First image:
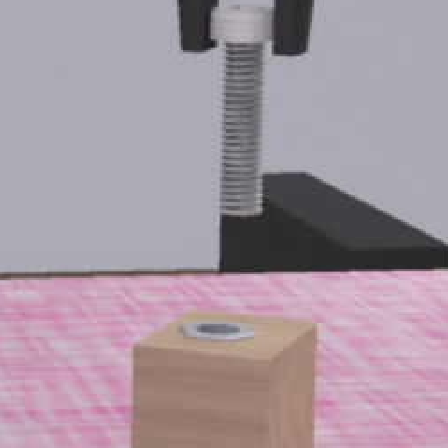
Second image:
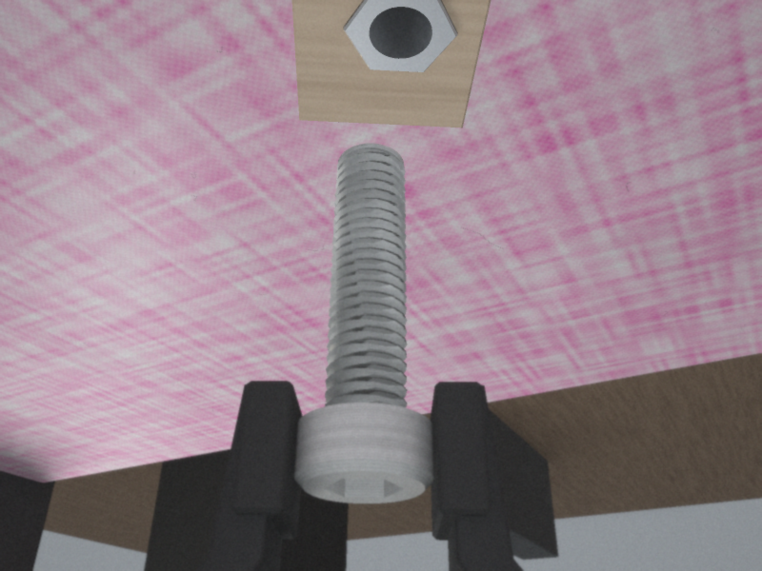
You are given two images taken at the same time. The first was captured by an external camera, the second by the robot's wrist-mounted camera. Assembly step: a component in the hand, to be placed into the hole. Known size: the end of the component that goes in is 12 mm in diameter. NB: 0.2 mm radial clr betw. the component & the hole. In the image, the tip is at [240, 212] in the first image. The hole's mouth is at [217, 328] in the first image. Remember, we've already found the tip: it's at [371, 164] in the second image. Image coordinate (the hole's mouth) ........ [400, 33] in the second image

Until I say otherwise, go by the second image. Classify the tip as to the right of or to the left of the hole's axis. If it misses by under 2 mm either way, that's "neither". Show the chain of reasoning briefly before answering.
Tip at [371, 164], hole at [400, 33]
Gap along the axis ≈ 33.1 mm
Pushed straight in, it lands at [373, 36]
Its miss has a component of 26.9 px left
Scale that way ≈ 5.06 px/mm
Offset = 26.9 / 5.06 = 5.3 mm
So: Left
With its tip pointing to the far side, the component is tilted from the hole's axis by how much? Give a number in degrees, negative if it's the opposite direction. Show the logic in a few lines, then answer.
Tip at [371, 164]
50 mm back along its center line: [364, 445]
If it were straight, that would be at [364, 445]
The difference has a component of 0.0 px to the near side
At about 2.32 px/mm, that's 0.0 / 2.32 = 0.0 mm
Its tail end leans asin(0.0 / 50) = 0° that way
So: 0
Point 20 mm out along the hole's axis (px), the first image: [219, 258]
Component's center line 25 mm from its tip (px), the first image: [242, 121]
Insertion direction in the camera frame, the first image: [0.00, 0.99, 0.15]
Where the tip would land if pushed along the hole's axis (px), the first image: [237, 330]
